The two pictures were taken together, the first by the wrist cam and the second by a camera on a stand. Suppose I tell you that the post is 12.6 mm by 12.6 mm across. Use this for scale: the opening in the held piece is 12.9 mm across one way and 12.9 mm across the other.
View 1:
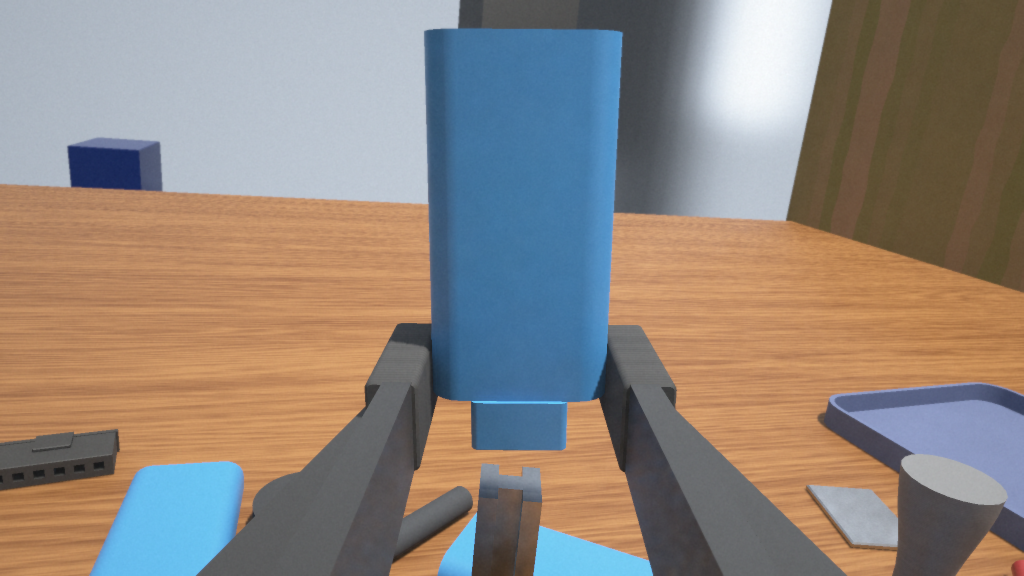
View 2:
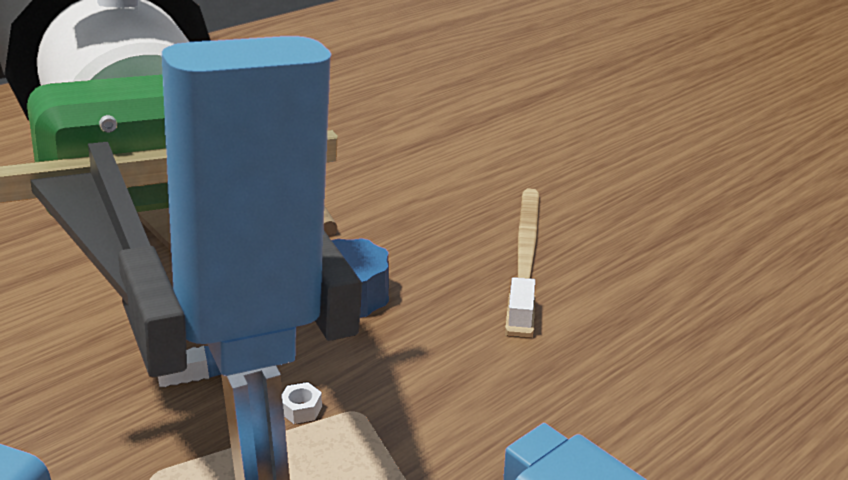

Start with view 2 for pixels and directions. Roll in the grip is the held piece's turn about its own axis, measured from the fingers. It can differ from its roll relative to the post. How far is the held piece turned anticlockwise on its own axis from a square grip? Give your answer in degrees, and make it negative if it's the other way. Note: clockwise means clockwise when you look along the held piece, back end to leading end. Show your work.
Across its leading end, its midline runs from (212, 355) to (284, 340)
Square in the fingers, that would run from (212, 355) to (284, 340)
So it's rolled about 0°
Answer: 0

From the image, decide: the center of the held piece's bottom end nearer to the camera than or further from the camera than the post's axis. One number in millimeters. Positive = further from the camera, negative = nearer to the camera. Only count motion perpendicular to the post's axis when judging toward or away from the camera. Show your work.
View 2: leading end at (248, 347), post at (249, 367)
View 1: leading end at (518, 428), post at (510, 482)
Let g be the gap along the axis, d the offset away from view 2's camera, and s the offset to the right in view 2
s ≈ 0.4 mm
In view 2 it looks 4.8 mm out along the axis: 0.78 g + 0.62 d = 4.8
In view 1 it looks 10.8 mm out along the axis: 0.84 g - 0.53 d + 0.09 s = 10.8
Solving: g = 9.9 mm, d = -4.7 mm
Answer: -4.7

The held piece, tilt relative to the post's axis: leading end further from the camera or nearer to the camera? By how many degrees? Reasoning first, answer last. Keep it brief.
Leading end at (248, 347)
50 mm back along its center line: (248, 168)
If it were straight, that would be at (228, 170)
The difference has a component of 0.6 px further from the camera
At about 2.04 px/mm, that's 0.6 / 2.04 = 0.3 mm
Its back end leans asin(0.3 / 50) = 0° that way
Answer: 0°

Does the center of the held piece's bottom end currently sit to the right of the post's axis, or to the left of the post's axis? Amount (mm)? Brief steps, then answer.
Leading end at (248, 347), post at (249, 367)
Gap along the axis ≈ 9.9 mm
Pushed straight on, it lands at (252, 378)
Its miss has a component of 1.4 px to the right
Scale that way ≈ 3.94 px/mm
Offset = 1.4 / 3.94 = 0.4 mm
Answer: right, 0.4 mm

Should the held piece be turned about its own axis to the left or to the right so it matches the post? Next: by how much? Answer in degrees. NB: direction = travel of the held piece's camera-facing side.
0°

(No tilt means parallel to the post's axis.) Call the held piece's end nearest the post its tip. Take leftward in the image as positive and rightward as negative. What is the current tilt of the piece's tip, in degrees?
5°

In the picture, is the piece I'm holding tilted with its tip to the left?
Yes

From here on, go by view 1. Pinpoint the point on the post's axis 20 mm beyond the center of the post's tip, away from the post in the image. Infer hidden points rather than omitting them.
(519, 393)

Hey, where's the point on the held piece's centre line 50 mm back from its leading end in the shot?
(521, 188)

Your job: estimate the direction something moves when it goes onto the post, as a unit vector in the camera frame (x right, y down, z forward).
[-0.09, 0.96, 0.28]

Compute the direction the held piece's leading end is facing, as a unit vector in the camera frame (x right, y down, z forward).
[-0.01, 0.96, 0.27]

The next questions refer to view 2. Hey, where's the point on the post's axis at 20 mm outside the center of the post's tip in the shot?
(242, 304)

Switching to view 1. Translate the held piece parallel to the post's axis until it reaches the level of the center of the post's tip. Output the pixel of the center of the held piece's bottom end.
(513, 470)
